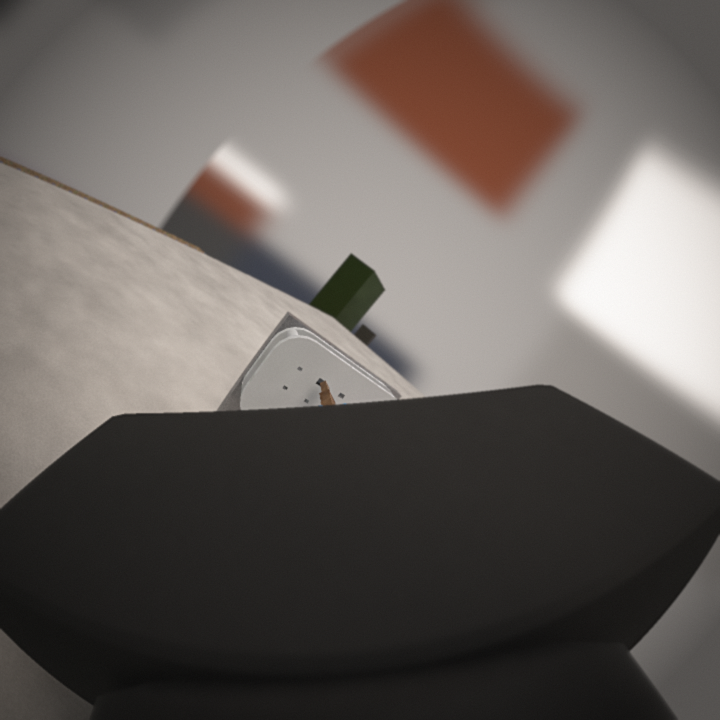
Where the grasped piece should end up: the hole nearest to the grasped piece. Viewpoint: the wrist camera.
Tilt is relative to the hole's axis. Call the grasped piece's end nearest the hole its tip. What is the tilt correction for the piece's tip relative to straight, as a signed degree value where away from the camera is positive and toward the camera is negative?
-5°
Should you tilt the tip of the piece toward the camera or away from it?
toward
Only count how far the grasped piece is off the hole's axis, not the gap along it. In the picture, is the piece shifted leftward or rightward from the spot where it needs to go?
It's shifted rightward.
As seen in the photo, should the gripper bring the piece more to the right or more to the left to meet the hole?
It should bring it more to the left.
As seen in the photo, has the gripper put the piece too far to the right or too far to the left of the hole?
It has put it too far to the right.
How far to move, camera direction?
1.5 mm away from the camera.
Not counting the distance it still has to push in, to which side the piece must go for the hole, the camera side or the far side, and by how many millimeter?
To the far side, 1.5 mm.
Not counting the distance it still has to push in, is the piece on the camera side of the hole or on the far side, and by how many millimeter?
On the camera side, 1.5 mm.
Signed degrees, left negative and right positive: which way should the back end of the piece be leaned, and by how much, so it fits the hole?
+5°
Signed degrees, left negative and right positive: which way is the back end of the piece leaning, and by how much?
-5°
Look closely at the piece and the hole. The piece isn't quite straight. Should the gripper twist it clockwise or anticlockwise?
anticlockwise
